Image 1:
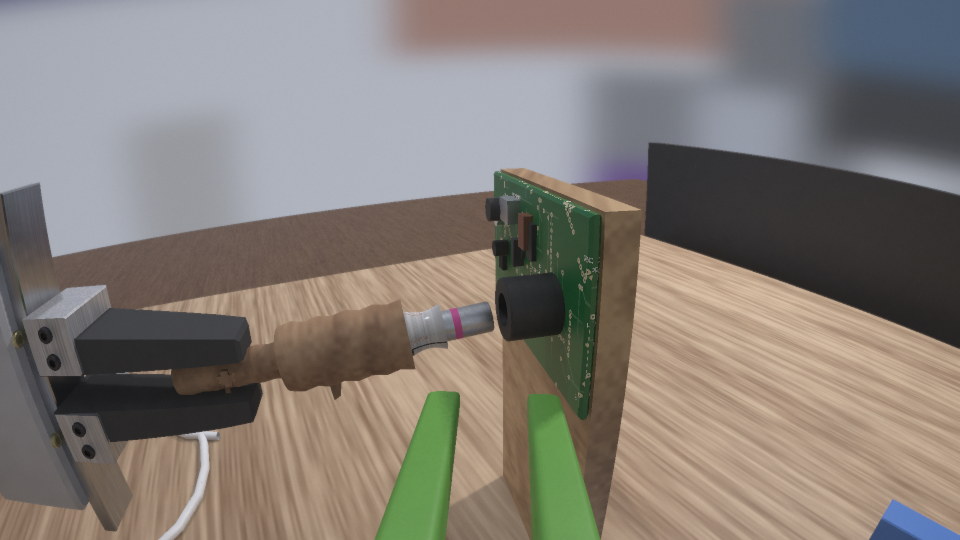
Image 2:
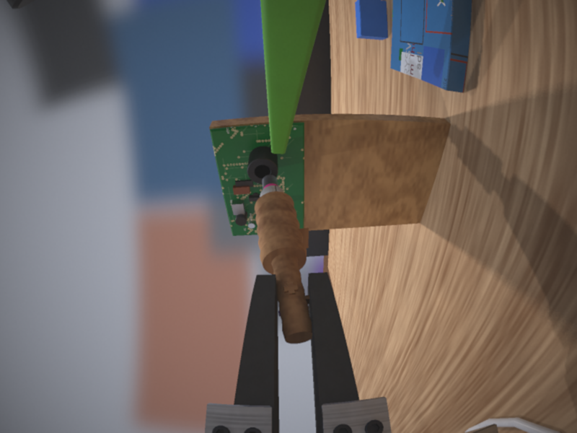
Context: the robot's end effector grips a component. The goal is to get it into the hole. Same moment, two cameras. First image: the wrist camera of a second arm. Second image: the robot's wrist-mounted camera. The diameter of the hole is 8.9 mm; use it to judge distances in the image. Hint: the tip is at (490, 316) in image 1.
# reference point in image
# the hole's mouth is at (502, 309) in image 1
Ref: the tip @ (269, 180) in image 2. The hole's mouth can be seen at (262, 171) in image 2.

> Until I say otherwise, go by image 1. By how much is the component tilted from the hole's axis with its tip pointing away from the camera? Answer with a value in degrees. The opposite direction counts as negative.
-2

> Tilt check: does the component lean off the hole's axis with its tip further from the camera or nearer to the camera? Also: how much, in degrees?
2° nearer

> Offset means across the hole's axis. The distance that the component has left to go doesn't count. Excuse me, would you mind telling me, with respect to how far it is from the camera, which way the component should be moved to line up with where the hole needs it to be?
Nearer the camera

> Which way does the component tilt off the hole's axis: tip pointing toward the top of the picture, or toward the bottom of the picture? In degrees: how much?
6° up

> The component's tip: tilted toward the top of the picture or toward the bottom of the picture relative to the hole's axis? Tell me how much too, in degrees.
6° up
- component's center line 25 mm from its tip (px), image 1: (400, 335)
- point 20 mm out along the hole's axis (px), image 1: (427, 318)
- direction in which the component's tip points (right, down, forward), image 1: [0.96, -0.20, 0.17]
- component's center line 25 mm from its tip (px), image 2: (274, 210)
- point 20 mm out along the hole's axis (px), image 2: (261, 194)
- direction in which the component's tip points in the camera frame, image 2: [-0.15, -0.66, 0.74]
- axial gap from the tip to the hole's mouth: 2 mm
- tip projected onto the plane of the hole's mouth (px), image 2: (269, 178)
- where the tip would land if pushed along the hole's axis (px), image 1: (498, 315)

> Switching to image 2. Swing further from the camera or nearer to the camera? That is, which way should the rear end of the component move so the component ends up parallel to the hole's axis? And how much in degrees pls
1° further
